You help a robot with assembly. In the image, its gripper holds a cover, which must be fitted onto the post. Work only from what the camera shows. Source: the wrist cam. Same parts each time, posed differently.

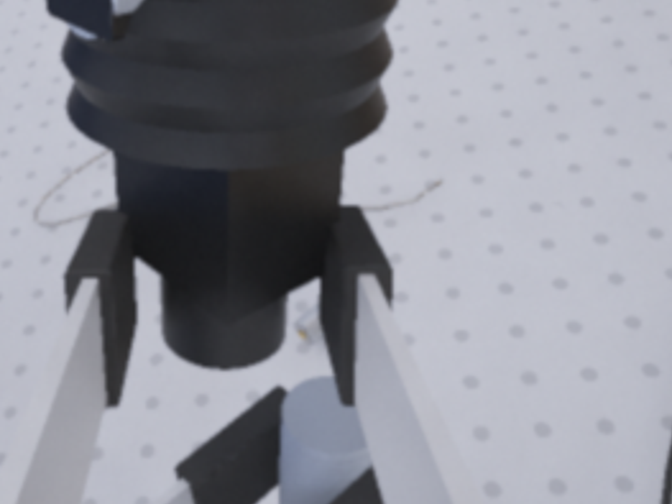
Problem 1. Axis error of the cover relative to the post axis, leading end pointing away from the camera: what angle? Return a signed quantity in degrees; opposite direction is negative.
-5
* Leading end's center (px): [223, 329]

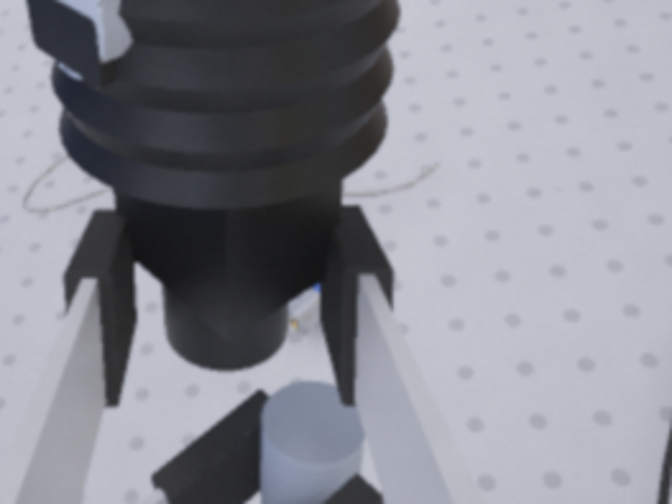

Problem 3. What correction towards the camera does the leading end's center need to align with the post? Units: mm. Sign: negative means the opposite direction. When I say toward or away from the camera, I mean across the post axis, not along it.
8

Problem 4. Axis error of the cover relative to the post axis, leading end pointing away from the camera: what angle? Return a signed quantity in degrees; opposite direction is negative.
0
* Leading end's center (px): [226, 325]

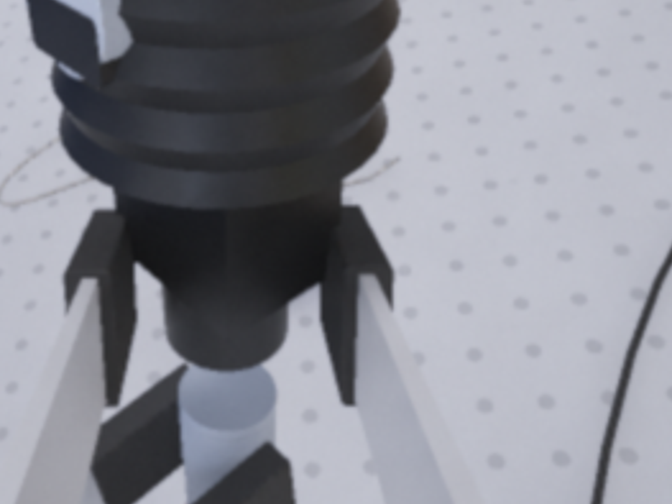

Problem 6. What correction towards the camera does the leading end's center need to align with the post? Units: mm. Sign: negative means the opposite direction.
0

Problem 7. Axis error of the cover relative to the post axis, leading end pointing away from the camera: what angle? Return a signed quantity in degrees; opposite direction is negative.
0
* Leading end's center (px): [226, 325]

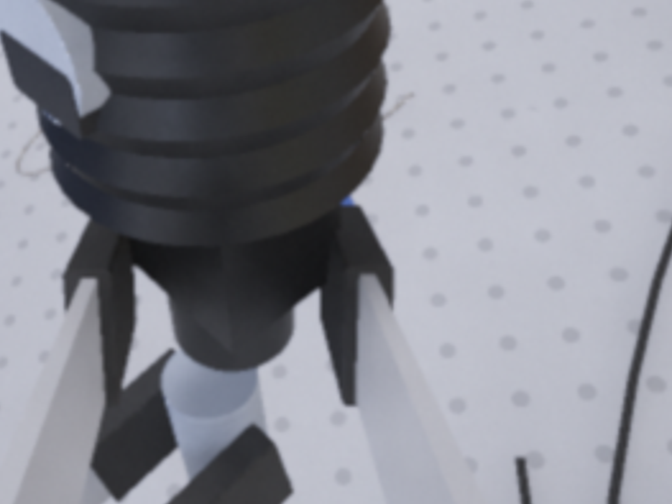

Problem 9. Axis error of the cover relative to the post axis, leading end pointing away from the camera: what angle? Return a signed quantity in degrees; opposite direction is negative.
2
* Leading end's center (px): [233, 321]

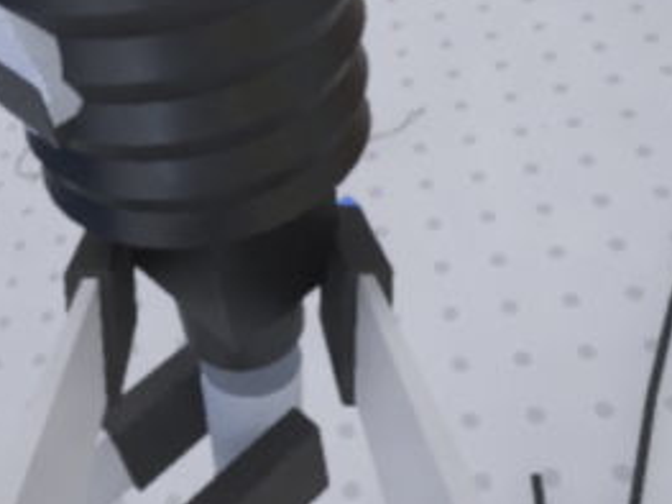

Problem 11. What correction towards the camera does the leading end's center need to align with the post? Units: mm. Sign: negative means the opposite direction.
3

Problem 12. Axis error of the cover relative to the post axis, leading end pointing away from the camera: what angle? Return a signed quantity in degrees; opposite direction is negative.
3
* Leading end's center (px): [244, 321]

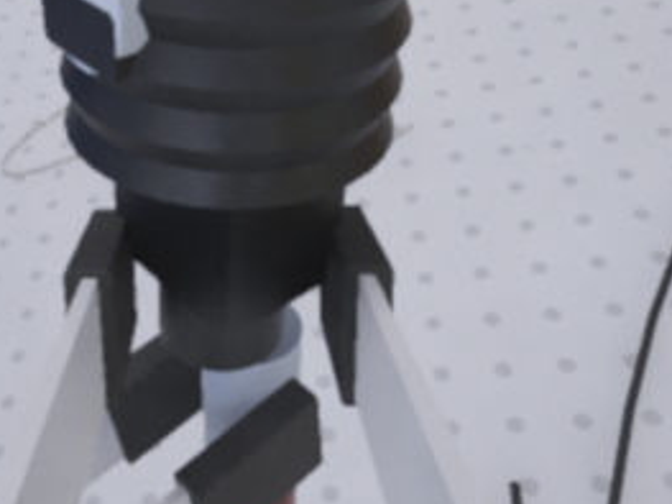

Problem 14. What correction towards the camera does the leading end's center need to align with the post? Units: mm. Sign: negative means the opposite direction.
-3

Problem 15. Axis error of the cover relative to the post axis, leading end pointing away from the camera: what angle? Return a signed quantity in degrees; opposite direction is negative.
0
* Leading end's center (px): [220, 325]

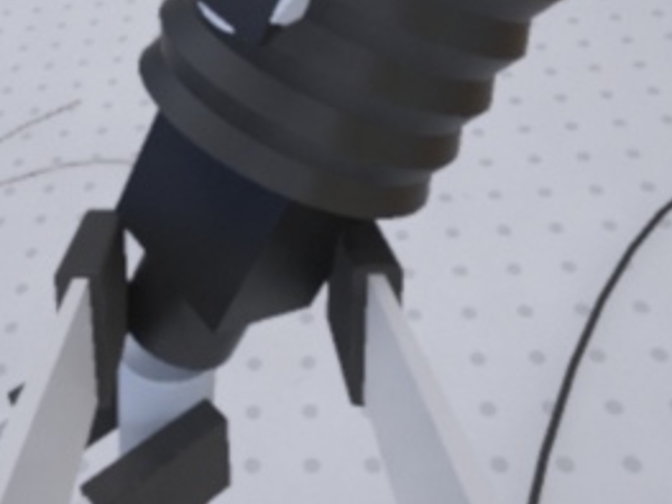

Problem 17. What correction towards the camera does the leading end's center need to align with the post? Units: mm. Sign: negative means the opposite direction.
-5

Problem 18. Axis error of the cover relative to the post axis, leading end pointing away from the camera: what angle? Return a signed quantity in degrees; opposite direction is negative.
-2
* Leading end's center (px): [177, 324]
